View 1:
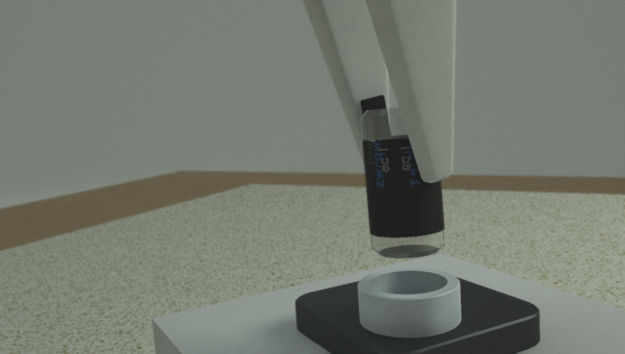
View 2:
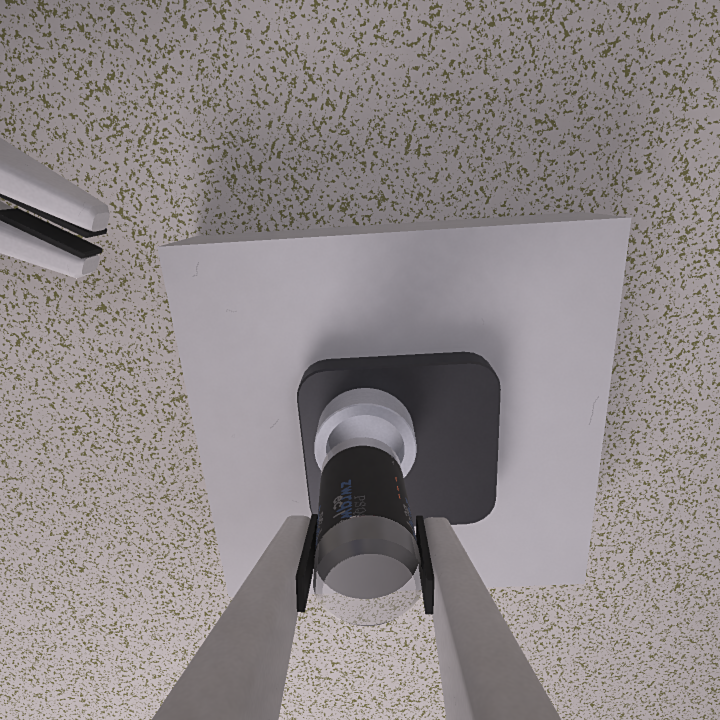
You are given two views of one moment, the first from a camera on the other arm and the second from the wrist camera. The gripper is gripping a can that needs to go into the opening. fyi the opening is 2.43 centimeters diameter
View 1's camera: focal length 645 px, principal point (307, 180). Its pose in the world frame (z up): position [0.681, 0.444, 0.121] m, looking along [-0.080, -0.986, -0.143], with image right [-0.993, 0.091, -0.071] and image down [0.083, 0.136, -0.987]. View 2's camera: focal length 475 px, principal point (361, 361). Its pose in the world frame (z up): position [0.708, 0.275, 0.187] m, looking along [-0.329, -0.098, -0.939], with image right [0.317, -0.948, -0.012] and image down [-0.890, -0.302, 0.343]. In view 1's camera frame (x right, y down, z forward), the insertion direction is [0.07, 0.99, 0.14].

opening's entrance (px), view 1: (408, 281)
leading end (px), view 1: (408, 251)
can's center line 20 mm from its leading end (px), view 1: (403, 187)
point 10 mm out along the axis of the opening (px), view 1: (406, 251)
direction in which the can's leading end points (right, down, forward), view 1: [0.09, 0.99, 0.10]
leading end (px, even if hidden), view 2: (361, 468)
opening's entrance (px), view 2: (365, 450)
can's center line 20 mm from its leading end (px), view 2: (364, 513)
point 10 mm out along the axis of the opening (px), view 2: (365, 468)
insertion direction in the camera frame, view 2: [0.01, -0.34, 0.94]
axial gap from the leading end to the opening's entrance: 10.2 mm
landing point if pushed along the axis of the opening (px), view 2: (361, 450)
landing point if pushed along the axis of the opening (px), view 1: (410, 282)

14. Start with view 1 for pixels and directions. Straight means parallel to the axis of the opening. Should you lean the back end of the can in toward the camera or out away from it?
toward

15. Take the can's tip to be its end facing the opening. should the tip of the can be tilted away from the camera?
yes

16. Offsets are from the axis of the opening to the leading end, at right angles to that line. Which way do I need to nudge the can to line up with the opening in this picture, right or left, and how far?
Left, 0.6 mm

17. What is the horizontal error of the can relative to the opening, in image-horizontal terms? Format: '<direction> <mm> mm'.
right 0.6 mm
